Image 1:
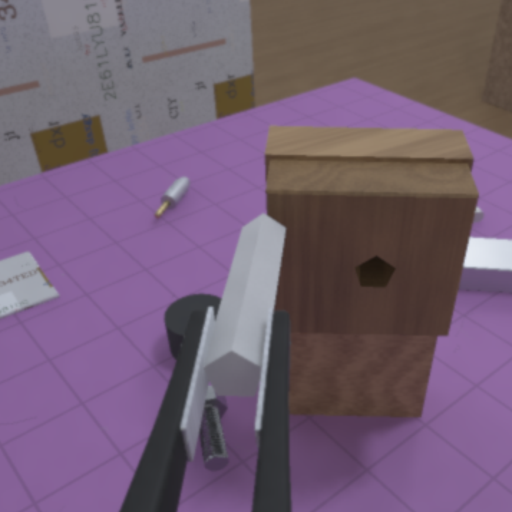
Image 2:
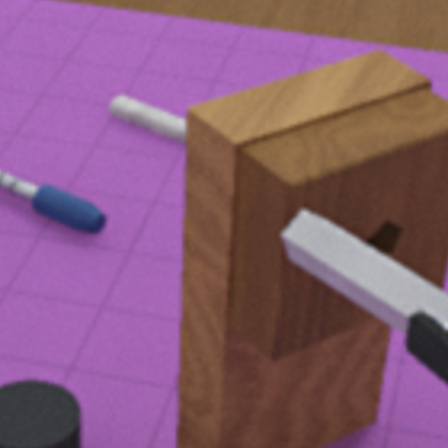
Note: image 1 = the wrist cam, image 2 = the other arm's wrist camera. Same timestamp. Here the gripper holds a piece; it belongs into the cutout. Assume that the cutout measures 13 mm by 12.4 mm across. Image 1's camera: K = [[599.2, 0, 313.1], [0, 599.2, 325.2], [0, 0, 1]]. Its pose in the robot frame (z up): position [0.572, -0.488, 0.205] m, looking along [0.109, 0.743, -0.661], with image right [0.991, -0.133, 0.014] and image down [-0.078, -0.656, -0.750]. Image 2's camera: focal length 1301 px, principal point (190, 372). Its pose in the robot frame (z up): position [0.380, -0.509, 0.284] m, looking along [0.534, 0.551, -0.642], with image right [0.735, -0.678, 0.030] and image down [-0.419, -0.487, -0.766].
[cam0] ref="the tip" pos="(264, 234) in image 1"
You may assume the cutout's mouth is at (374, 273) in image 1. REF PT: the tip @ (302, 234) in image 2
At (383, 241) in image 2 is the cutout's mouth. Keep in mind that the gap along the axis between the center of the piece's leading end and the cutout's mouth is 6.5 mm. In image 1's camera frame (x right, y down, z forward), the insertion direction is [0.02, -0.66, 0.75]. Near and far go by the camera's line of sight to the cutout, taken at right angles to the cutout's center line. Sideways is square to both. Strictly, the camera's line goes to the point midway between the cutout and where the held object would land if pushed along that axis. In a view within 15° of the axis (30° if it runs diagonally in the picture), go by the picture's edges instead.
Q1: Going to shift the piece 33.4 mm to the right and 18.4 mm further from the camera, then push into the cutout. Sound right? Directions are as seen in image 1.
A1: Not yet. Swing the piece's rear end 6.4° further from the camera, pivoting on its tip. Then make that move, and guide it straight in.
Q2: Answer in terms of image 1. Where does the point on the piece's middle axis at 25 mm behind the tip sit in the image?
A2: (255, 278)
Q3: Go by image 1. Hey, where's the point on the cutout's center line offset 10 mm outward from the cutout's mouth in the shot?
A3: (376, 292)
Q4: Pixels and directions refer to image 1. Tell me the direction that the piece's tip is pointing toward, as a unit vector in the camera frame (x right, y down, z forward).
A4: [0.03, -0.57, 0.82]
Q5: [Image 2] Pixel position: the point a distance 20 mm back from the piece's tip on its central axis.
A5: (356, 268)
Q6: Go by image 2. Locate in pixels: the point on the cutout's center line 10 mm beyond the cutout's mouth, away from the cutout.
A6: (408, 260)
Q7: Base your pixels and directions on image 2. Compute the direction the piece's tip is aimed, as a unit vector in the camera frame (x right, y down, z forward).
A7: [-0.55, -0.46, 0.70]
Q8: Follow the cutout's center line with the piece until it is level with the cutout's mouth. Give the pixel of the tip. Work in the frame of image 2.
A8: (286, 221)
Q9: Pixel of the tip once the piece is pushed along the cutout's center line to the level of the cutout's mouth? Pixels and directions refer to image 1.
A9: (266, 222)
